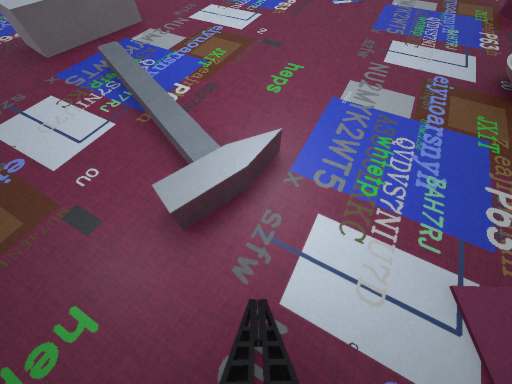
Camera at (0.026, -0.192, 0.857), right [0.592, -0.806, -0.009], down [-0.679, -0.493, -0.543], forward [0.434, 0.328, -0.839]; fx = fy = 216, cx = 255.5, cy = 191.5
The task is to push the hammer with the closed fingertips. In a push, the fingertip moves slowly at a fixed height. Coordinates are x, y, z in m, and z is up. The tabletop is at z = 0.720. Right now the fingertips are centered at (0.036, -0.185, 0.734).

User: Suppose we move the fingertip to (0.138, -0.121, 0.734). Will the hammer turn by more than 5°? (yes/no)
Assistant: yes

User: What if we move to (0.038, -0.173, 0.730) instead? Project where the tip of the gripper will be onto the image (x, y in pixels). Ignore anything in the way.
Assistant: (242, 284)

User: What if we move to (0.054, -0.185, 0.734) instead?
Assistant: (277, 271)

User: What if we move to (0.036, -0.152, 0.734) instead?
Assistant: (211, 264)
